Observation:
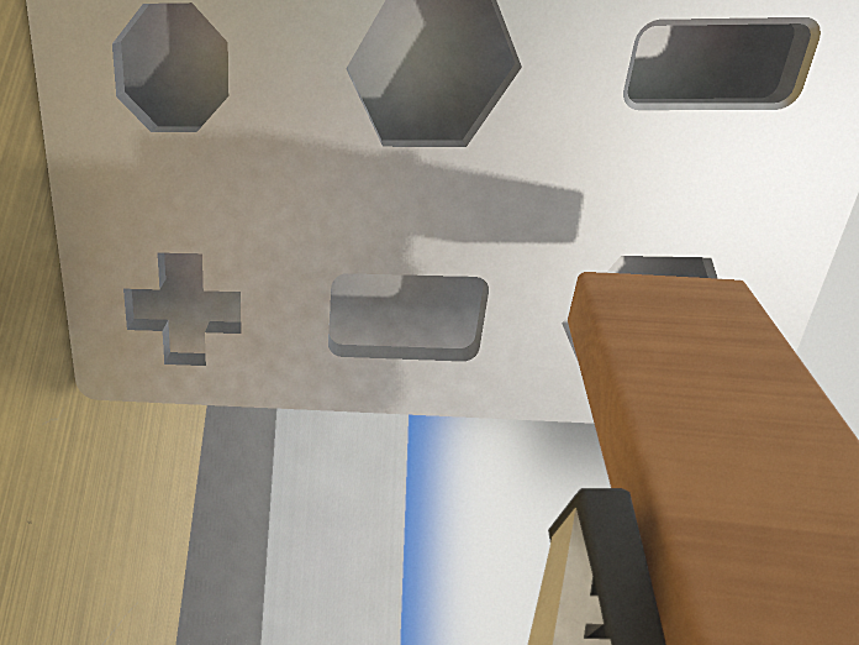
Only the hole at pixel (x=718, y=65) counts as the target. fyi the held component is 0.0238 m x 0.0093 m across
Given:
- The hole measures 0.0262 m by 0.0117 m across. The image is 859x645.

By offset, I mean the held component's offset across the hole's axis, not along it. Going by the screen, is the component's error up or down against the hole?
The error is down on the screen.
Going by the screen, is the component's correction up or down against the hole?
The correction is up on the screen.
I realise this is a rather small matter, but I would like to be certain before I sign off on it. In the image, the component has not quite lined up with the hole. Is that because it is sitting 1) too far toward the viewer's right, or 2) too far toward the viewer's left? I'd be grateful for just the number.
2
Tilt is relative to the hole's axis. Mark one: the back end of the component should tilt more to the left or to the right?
right
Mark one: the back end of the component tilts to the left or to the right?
left
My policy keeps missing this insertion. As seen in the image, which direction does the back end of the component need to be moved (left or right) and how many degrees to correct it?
Right, 5 degrees
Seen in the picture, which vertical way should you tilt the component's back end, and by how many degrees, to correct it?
Up, 4°
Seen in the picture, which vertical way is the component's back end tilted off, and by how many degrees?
Down, 4°
